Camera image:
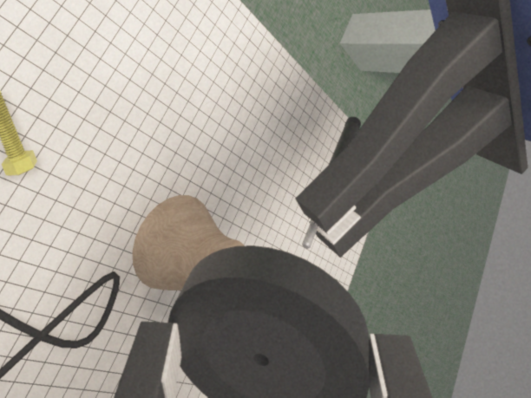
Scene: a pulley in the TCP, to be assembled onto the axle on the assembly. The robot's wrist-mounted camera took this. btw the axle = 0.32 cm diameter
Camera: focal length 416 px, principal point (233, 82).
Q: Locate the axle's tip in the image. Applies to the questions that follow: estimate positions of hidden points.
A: (305, 246)
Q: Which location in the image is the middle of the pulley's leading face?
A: (271, 320)
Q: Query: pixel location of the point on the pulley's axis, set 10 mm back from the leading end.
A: (263, 351)
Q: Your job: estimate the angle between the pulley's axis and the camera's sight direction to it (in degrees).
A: 51
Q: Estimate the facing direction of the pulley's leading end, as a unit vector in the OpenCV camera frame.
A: [0.29, -0.34, 0.89]
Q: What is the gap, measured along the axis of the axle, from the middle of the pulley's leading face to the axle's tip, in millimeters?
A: 32.7
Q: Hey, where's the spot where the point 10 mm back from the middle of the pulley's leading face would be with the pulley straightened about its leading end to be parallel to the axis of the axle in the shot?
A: (258, 352)
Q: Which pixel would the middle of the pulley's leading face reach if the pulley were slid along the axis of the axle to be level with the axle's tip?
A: (303, 239)
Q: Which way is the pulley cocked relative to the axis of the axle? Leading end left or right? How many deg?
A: 6° left
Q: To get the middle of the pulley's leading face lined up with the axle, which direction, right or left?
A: right
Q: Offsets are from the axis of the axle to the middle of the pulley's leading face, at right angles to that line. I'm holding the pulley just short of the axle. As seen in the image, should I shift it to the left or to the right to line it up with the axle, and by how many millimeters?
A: To the right, 1.6 mm
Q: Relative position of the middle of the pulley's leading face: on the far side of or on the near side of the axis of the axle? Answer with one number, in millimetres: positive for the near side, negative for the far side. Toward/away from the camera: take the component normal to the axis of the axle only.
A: +2.9
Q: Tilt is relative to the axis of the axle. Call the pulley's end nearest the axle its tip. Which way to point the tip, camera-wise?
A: Toward the camera.
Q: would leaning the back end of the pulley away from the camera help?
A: yes
